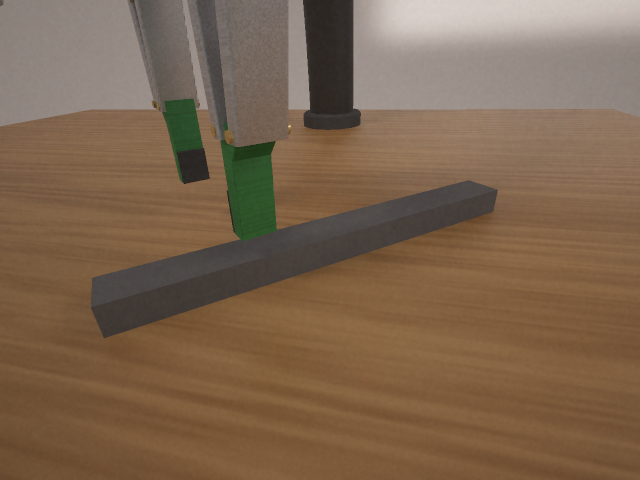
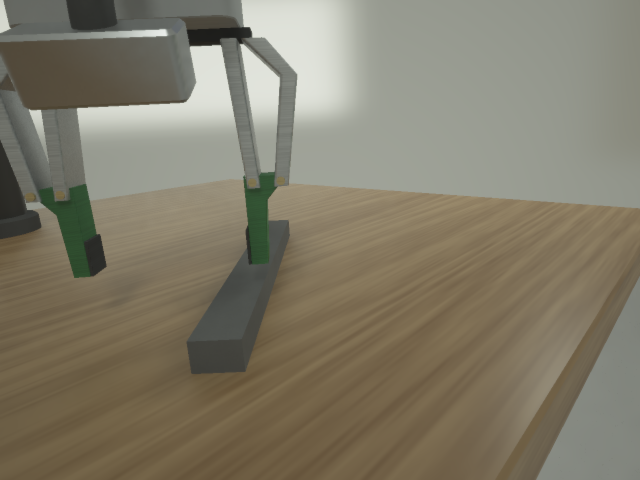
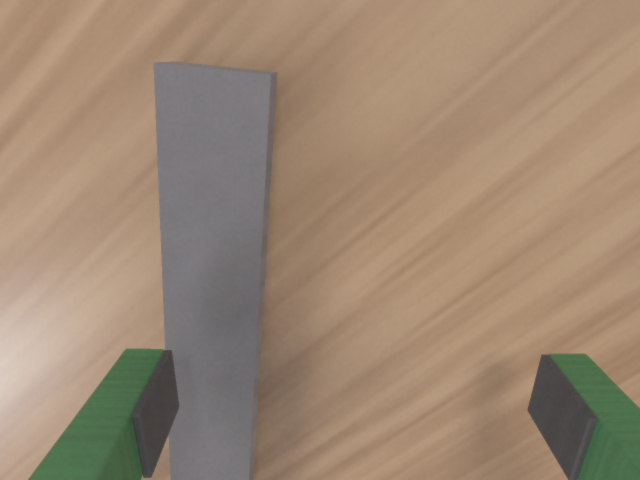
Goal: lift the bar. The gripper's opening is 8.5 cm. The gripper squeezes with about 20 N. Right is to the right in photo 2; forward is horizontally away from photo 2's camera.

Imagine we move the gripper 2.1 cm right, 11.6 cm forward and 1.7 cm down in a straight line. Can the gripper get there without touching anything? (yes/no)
yes
